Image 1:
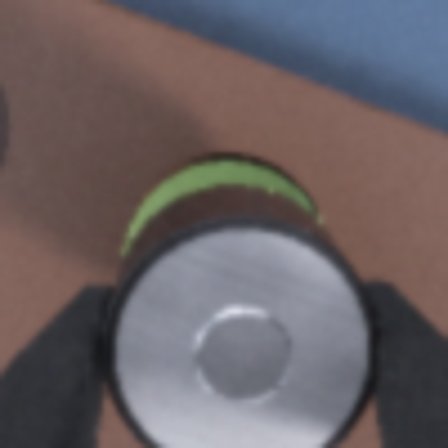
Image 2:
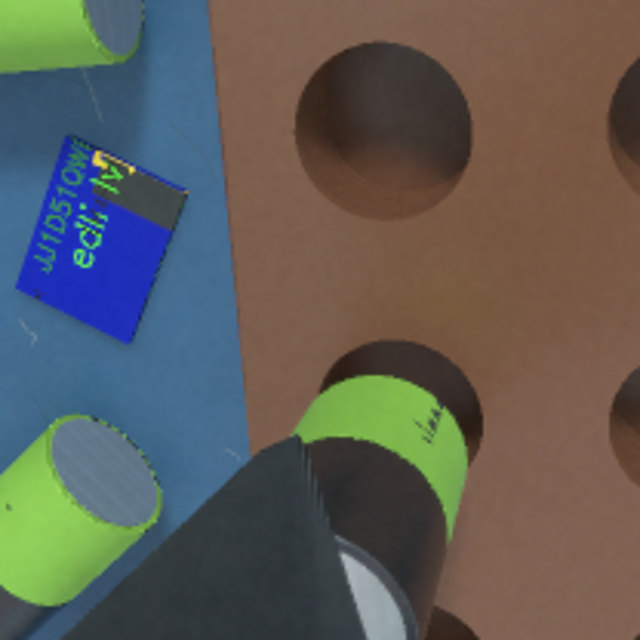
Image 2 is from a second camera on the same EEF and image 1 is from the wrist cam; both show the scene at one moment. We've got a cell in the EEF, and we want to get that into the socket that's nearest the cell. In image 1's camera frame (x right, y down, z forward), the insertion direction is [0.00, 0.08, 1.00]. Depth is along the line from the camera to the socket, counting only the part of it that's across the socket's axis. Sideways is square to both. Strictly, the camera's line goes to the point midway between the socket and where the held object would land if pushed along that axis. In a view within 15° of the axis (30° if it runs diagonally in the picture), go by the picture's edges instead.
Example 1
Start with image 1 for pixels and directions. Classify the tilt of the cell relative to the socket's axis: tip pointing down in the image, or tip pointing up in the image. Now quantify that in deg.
Up, 2.3°
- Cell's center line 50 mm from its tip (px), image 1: [242, 354]
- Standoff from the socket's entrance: 13.8 mm
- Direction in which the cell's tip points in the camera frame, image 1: [-0.03, 0.04, 1.00]
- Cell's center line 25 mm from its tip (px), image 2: [347, 533]
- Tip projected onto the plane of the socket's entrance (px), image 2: [397, 419]
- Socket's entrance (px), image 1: [226, 251]
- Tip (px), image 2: [380, 457]
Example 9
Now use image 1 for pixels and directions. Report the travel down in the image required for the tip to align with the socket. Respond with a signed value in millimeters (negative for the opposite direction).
0.2
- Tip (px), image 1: [226, 263]
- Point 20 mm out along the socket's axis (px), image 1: [225, 271]
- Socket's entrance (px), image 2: [398, 419]
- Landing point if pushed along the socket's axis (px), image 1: [227, 250]
